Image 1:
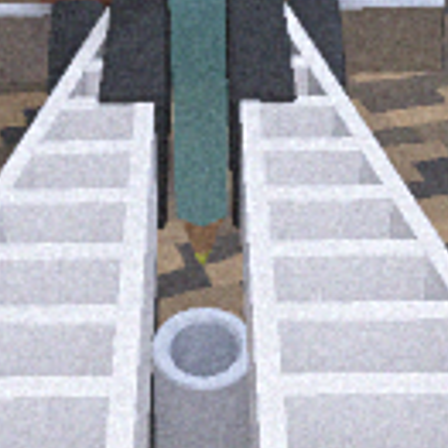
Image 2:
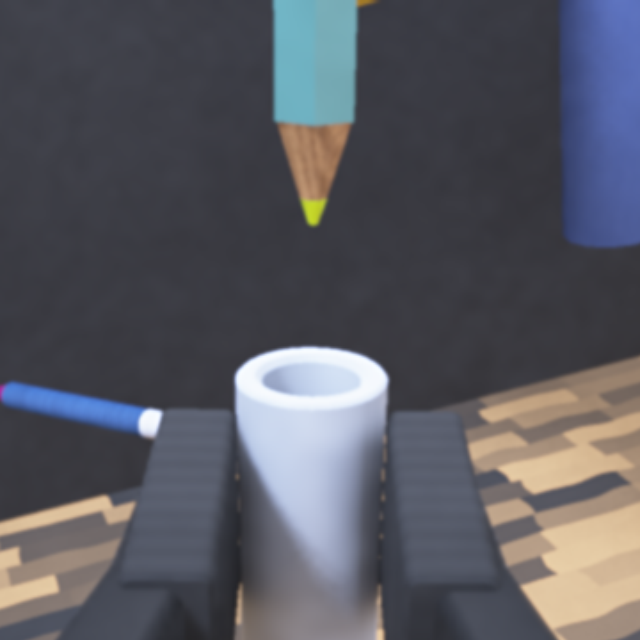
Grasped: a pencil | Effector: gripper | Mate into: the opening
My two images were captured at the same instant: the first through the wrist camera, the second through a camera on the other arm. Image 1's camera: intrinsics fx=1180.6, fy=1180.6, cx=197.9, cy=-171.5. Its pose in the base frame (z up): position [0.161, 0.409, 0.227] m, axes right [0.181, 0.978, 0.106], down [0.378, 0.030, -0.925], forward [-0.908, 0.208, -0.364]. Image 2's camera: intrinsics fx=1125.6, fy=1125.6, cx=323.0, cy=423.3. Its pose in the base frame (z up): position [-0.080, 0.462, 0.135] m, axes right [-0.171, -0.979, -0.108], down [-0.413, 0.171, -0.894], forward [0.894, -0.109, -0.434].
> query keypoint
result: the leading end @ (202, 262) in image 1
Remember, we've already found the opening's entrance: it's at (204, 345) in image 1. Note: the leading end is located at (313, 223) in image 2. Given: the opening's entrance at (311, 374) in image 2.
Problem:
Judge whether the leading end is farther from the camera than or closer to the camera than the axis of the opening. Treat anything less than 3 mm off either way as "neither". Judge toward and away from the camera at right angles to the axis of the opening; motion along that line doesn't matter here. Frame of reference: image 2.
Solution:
neither
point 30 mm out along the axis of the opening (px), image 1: (201, 186)
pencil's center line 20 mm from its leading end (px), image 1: (200, 150)
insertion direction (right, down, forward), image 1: [0.02, 0.92, 0.38]
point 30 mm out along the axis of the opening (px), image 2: (314, 78)
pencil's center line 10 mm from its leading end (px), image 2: (314, 120)
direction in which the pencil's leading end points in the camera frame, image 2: [-0.01, 0.91, 0.42]
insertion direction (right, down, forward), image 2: [-0.01, 0.91, 0.42]
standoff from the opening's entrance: 16.2 mm
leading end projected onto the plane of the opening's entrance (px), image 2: (311, 374)
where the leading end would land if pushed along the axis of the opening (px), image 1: (204, 345)
